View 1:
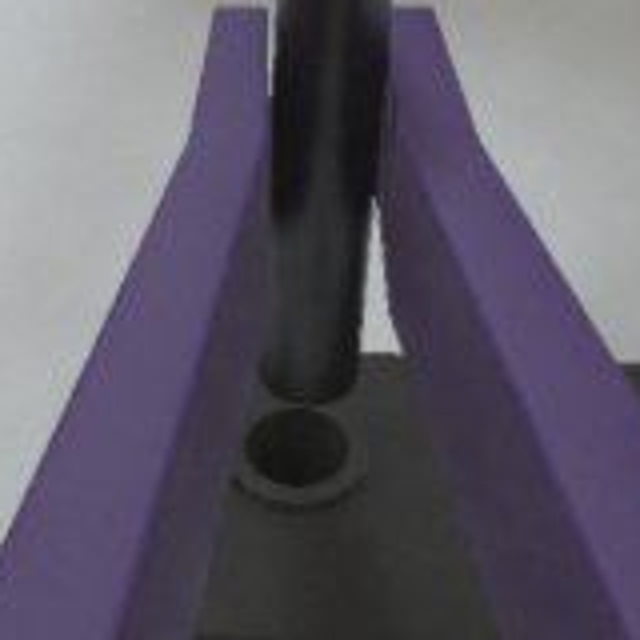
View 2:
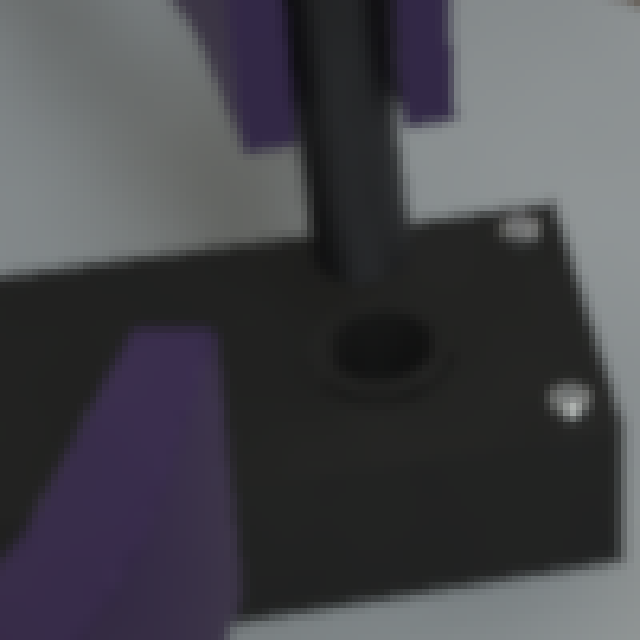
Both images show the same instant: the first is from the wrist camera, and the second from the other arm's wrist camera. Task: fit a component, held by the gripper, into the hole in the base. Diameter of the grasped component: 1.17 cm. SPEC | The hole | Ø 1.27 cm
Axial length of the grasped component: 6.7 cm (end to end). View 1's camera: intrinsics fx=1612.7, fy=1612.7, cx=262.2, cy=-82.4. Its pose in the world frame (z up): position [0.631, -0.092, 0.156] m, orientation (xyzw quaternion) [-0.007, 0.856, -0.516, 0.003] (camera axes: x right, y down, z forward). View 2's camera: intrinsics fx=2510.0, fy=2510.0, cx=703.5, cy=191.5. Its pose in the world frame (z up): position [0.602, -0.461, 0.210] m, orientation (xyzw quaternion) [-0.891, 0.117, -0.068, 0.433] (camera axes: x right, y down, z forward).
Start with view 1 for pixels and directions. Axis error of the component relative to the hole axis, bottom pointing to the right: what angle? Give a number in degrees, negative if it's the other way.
-2

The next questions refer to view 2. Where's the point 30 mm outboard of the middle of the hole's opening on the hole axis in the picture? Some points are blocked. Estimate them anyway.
(365, 146)

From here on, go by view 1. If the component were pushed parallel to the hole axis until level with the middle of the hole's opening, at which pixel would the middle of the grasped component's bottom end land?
(305, 455)

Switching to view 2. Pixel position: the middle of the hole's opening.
(381, 345)

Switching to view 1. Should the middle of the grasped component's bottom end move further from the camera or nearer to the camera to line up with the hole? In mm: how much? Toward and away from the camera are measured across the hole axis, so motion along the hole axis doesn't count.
1.4 mm further

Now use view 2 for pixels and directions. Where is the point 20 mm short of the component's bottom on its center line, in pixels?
(345, 121)

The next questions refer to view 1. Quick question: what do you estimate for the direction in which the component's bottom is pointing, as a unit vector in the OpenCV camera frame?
[-0.04, 0.88, 0.48]

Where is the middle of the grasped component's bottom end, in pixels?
(307, 376)

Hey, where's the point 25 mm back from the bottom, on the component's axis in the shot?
(319, 204)

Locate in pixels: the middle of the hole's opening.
(296, 446)

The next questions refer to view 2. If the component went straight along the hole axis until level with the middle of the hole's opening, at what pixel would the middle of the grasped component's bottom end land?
(370, 339)

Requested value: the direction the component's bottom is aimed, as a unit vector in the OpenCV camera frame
[0.02, 0.79, 0.62]

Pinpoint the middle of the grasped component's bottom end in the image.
(363, 258)

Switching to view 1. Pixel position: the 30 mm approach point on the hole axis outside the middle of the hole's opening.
(300, 249)
